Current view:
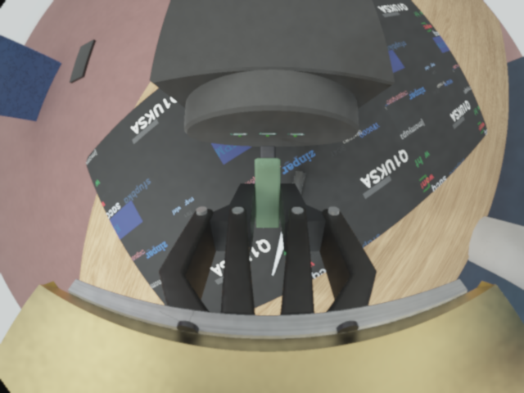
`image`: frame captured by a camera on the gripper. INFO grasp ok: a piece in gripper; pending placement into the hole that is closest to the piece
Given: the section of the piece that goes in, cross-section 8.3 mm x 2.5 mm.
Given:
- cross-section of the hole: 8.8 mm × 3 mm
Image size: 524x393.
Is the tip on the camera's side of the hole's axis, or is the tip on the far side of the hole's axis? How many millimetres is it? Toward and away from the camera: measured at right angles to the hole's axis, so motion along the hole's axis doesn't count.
Unclear from this view: probably between 2 mm to the camera's side and 10 mm to the far side. A closer look or another angle would help.
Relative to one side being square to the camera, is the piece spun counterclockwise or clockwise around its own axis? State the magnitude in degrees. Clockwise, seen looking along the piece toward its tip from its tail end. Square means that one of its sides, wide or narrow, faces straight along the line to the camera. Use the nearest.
Hard to tell from this view: probably between 10° clockwise and 21° counterclockwise. I'd look again from closer, or from another side.
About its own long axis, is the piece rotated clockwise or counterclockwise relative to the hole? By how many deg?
Can't tell exactly from this view: somewhere between 14° clockwise and 17° counterclockwise. A closer look or another angle would help.
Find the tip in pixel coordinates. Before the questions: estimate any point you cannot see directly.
(267, 146)
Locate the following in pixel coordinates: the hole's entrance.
(267, 133)
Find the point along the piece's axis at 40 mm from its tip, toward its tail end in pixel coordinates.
(267, 219)
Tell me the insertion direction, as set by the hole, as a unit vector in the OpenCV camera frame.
[0.00, -1.00, -0.10]
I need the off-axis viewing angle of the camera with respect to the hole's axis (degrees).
79°
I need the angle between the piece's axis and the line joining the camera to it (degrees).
82°
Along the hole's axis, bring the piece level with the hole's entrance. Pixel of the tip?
(267, 133)
